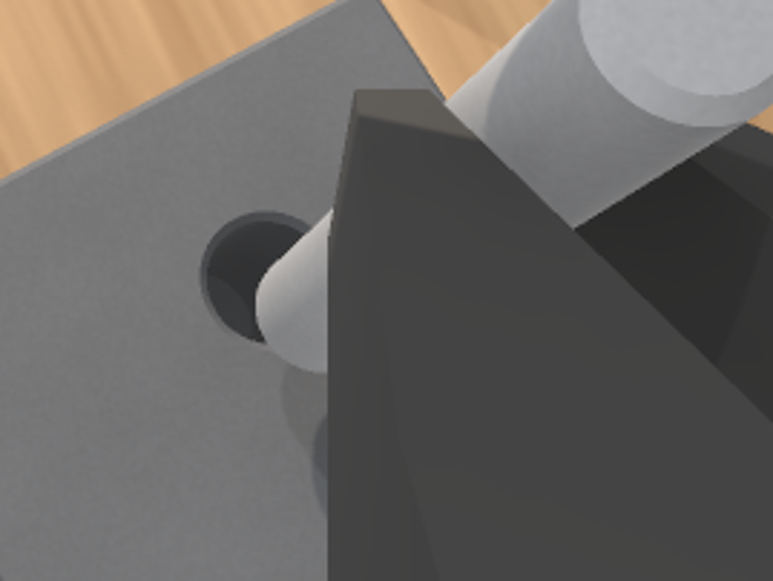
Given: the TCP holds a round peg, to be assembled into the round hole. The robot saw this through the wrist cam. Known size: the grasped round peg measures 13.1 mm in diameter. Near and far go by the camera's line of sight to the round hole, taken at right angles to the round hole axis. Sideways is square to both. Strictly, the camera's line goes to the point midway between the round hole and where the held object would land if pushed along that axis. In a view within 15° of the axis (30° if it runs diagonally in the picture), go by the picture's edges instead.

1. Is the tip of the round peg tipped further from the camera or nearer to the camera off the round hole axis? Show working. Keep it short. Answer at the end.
If it were straight, the round peg would be seen about 19° from end-on
It's seen about 22° from end-on
Its tail end leans 22 - 19 = 3° further from the camera, so its tip points nearer to the camera
Final answer: Nearer
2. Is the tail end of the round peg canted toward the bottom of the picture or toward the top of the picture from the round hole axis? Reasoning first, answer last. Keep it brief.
Tip at [313, 314]
50 mm back along its center line: [507, 164]
If it were straight, that would be at [506, 219]
The difference has a component of 47.9 px toward the top of the picture
At about 13.52 px/mm, that's 47.9 / 13.52 = 3.5 mm
Its tail end leans asin(3.5 / 50) = 4° that way, so its tip points toward the bottom of the picture
Final answer: Up
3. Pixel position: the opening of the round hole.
[271, 280]
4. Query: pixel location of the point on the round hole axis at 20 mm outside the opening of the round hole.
[324, 248]
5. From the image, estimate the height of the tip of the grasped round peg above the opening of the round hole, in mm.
8.5 mm
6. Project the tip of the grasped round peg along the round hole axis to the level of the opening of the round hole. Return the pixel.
[291, 325]
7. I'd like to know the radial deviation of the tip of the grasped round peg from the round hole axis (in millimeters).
5.4 mm
